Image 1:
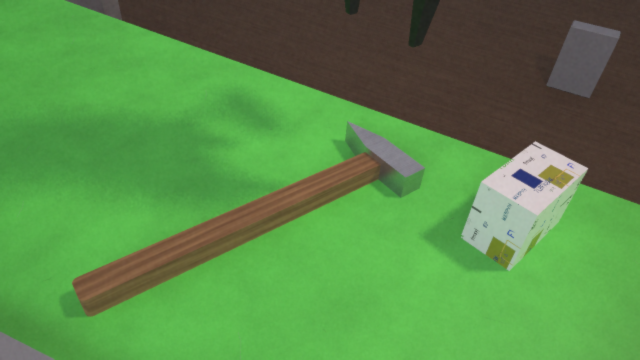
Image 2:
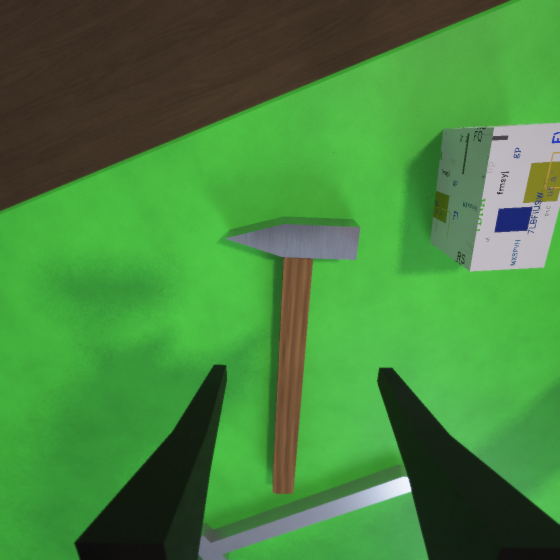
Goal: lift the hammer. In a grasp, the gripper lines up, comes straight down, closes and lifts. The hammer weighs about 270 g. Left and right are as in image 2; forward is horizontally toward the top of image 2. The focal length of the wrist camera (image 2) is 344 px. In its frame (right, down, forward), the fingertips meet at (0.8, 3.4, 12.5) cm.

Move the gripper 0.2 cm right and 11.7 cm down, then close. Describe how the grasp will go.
It's held firmly, and lifts cleanly.
